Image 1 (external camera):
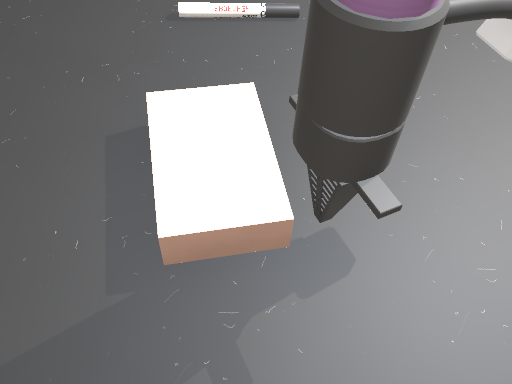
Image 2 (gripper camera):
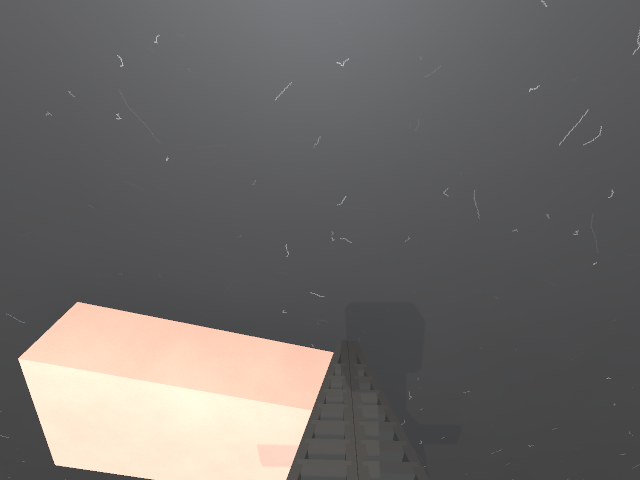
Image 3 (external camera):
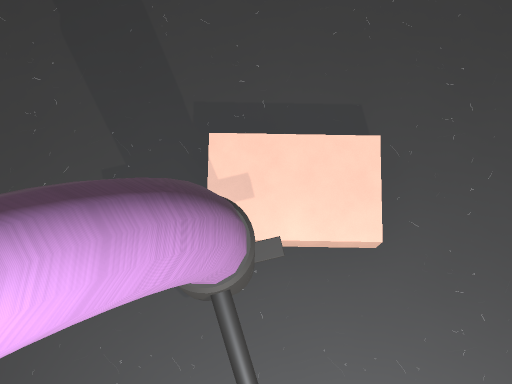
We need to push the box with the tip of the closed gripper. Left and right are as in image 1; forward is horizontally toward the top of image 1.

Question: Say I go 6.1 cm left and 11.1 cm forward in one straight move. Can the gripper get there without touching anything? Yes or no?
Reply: No
